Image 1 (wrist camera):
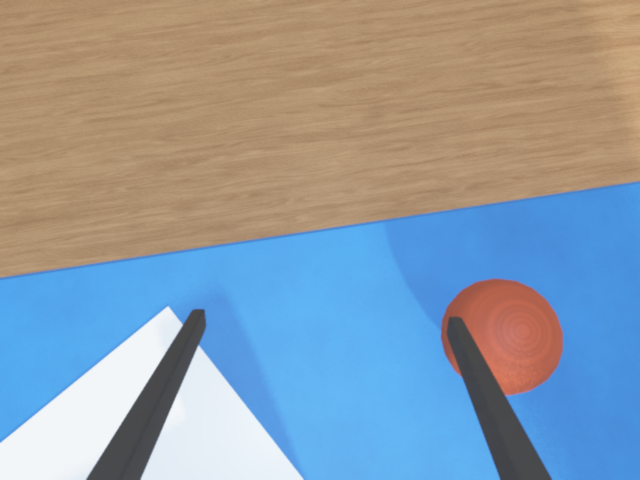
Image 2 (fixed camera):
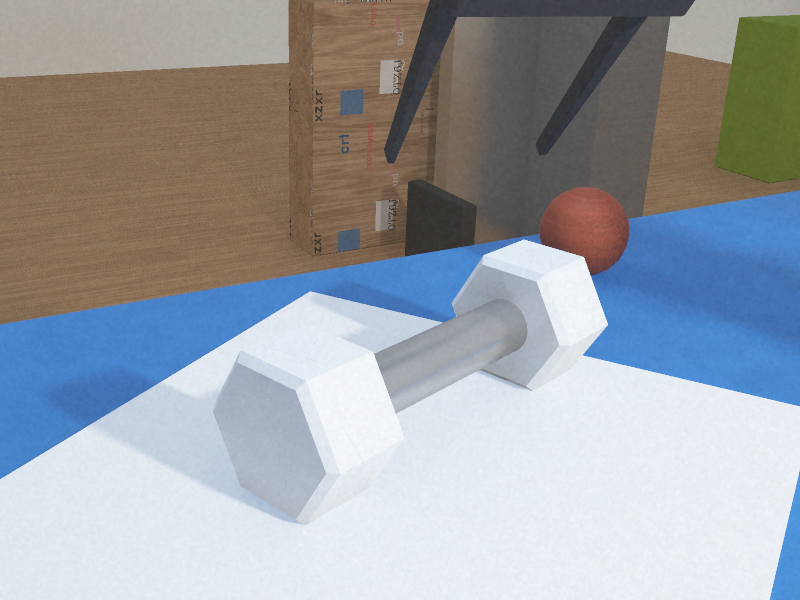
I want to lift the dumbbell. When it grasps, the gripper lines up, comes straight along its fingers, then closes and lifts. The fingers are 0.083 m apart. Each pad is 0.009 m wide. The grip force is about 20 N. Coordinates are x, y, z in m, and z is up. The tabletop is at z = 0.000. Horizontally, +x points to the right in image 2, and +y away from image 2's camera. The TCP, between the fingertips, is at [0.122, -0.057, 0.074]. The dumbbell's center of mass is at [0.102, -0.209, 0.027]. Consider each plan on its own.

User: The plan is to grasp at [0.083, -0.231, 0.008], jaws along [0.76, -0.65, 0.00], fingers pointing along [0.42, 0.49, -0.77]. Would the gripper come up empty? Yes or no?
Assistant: Yes

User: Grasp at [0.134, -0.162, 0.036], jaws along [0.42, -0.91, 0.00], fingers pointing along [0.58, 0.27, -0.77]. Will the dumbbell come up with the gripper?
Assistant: No.

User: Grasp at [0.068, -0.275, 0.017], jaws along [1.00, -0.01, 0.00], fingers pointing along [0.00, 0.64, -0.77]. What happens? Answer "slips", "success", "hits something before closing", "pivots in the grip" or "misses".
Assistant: slips

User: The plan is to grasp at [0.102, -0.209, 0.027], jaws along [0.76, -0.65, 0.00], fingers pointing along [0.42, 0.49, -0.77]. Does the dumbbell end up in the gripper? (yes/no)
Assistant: yes

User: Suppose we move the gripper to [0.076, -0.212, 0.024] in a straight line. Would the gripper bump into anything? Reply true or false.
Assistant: true
